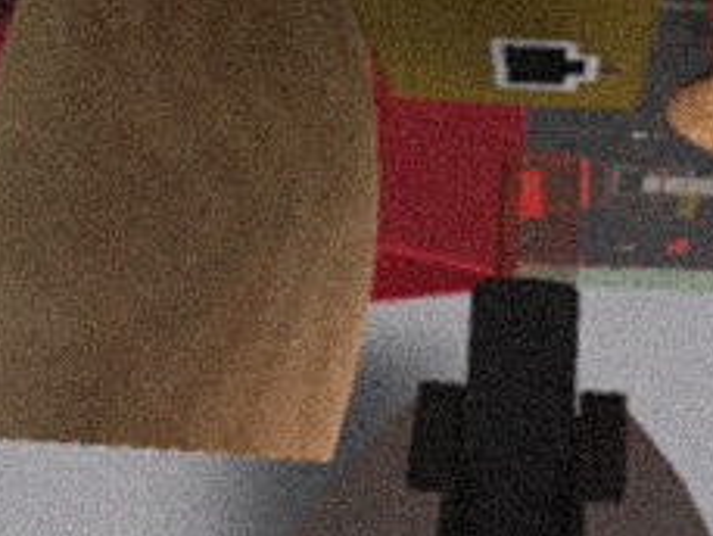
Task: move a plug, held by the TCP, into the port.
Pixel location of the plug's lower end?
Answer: x=533, y=163
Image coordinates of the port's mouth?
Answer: x=535, y=65
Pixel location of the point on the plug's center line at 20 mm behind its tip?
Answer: x=524, y=336
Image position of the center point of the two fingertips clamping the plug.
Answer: x=522, y=413
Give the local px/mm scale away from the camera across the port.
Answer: 3.3
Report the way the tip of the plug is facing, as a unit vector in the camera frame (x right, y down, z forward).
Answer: [0.05, -0.99, 0.12]
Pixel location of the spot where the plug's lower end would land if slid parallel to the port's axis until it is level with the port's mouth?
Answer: x=538, y=79
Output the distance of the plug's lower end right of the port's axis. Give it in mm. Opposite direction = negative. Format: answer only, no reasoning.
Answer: 0.4
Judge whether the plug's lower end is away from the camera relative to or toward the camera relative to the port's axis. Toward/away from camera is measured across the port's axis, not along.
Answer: away
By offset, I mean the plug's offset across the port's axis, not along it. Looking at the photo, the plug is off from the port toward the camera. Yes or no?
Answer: No
